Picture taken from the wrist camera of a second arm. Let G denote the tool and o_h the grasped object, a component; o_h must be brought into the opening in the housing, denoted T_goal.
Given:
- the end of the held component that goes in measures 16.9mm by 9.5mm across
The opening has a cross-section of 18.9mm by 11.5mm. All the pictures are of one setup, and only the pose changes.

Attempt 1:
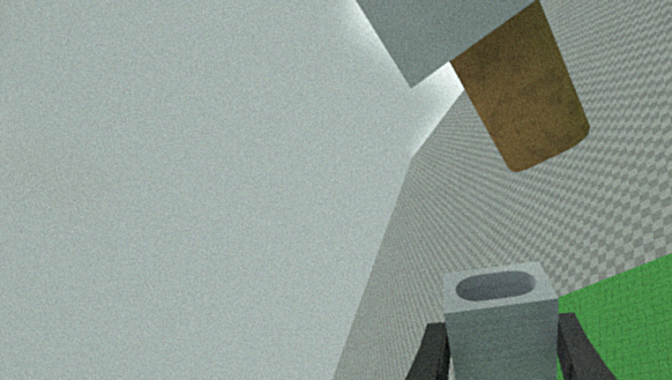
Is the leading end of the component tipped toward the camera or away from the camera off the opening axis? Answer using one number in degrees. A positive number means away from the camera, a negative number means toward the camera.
5
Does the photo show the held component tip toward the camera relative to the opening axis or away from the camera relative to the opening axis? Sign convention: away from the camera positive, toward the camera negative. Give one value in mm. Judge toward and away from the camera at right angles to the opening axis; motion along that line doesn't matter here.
2.0
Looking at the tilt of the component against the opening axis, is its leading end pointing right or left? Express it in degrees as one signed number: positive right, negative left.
25
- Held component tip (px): [548, 150]
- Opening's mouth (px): [495, 285]

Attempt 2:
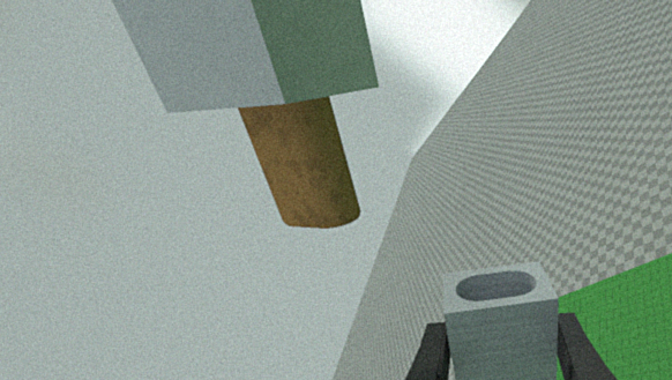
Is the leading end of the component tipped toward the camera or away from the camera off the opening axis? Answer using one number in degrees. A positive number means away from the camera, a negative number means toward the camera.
1
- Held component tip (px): [322, 218]
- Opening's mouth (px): [495, 285]

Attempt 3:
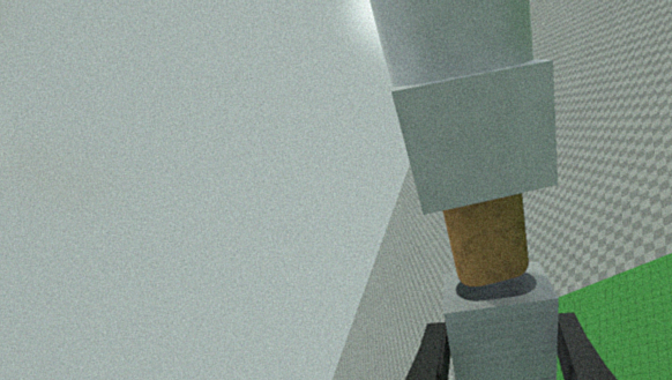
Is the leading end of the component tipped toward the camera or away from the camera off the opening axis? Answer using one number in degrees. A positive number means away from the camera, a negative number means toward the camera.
3
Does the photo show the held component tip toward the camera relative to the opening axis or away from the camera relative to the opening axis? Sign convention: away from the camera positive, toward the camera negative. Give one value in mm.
2.3
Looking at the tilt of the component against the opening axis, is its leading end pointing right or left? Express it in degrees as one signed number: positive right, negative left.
4
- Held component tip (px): [493, 271]
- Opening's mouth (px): [495, 285]

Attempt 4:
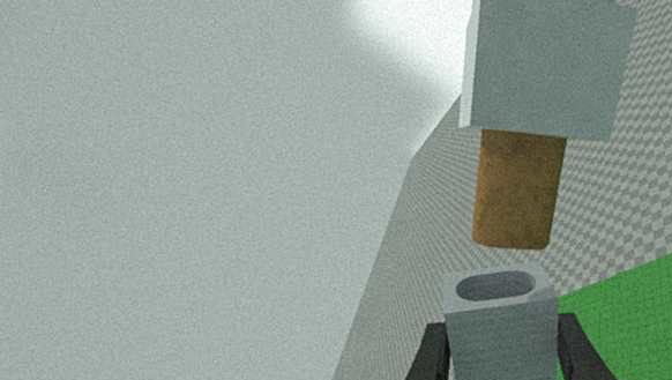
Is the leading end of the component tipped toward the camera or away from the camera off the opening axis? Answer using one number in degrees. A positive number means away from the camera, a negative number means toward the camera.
-10
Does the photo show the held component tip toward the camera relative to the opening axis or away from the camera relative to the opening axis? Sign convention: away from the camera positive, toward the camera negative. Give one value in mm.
0.2
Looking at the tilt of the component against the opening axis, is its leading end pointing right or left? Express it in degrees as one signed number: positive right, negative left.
-11
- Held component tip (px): [509, 243]
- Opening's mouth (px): [495, 285]

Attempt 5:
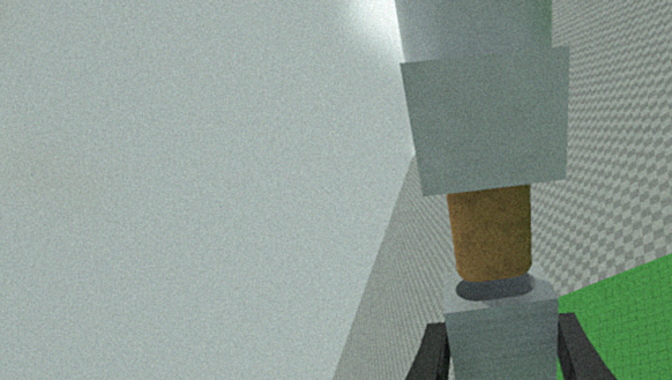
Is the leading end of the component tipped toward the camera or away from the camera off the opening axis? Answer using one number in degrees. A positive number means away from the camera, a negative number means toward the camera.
0
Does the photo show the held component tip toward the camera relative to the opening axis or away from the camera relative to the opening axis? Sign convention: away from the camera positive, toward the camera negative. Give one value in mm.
0.0
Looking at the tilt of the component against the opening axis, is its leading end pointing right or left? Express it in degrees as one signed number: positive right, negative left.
0
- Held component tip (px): [494, 269]
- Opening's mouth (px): [495, 285]

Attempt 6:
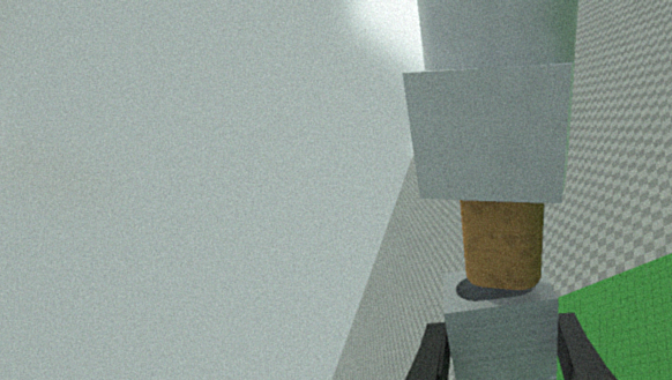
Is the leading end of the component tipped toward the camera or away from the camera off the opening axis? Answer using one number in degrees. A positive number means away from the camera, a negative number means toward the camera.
1
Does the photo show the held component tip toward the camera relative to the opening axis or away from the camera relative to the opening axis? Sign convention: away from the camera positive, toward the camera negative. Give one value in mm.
-1.2
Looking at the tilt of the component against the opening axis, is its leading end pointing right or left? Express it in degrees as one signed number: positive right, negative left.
-2
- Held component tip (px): [503, 277]
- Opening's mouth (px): [495, 285]

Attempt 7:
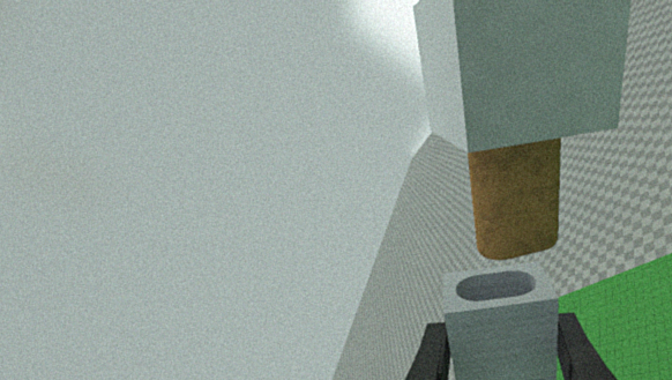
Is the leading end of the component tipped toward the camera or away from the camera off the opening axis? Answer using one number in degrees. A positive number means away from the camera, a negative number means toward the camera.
0
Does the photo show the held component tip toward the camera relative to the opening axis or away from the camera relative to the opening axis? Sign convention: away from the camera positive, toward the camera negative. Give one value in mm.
-4.6
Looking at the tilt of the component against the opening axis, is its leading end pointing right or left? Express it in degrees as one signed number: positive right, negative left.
0
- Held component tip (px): [517, 245]
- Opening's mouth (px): [495, 285]

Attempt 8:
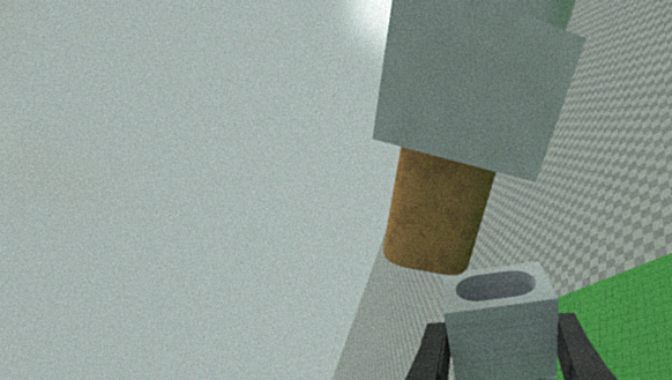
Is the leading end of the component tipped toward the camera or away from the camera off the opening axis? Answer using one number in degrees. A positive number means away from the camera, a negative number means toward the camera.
-1
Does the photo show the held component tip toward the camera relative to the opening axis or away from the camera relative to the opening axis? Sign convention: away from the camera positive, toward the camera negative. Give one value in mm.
-6.4
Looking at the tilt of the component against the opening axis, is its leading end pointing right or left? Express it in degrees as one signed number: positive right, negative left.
-21
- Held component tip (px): [425, 260]
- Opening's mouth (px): [495, 285]
